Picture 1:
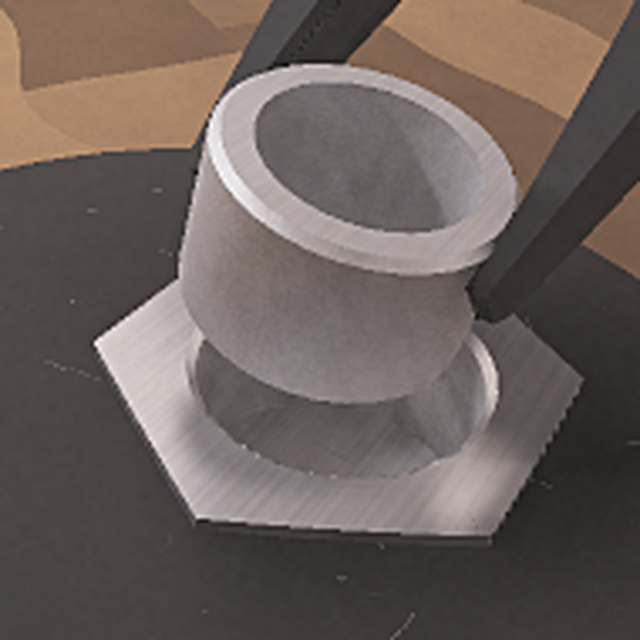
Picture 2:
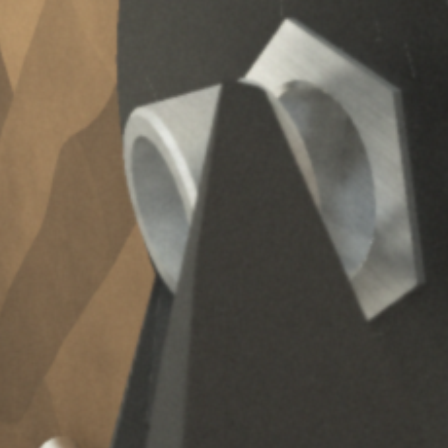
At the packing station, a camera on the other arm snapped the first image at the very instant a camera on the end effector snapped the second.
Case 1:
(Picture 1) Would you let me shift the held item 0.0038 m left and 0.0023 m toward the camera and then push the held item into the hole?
Not yet. That move goes the wrong way. Swing the held item's rear end 9° left and 7° away from the camera, pivoting on its leading end. Move the held item 0.0038 m right and 0.0023 m toward the camera. Then push it straight in.
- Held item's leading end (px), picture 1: (324, 288)
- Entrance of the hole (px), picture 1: (343, 365)
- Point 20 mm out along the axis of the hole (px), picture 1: (361, 239)
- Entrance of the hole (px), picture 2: (306, 183)
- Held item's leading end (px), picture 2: (268, 173)
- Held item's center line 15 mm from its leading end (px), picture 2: (197, 197)
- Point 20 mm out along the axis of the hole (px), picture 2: (220, 199)
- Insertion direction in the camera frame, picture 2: [0.86, -0.08, 0.50]
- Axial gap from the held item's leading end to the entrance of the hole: 0.0105 m
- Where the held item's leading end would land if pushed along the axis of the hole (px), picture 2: (312, 165)
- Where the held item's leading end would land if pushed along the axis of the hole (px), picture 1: (316, 350)
